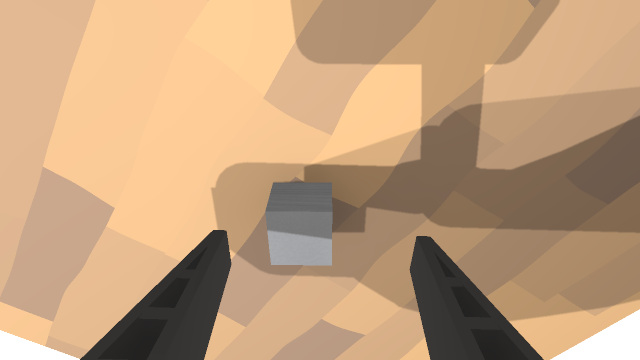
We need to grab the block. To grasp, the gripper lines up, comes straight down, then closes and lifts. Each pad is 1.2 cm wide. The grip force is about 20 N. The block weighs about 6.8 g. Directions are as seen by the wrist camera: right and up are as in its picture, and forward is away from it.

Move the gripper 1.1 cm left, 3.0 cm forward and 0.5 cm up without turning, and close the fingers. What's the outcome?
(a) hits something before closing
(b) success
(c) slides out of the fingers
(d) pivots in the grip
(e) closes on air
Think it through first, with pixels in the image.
Open fingertips: (221, 216) and (359, 220)
Their height above the table: 0.3 cm
Way in: clear.
The fingers overlap it by 1.4 cm from their tips.
Width at the pads: 2.0 cm
Once gripped, the pads press on it head-on.
Weight: about 6.8 g
Center of mass: (301, 223), 0.2 cm horizontally from the middle of where it's gripped
The pads can hold that.
Answer: b
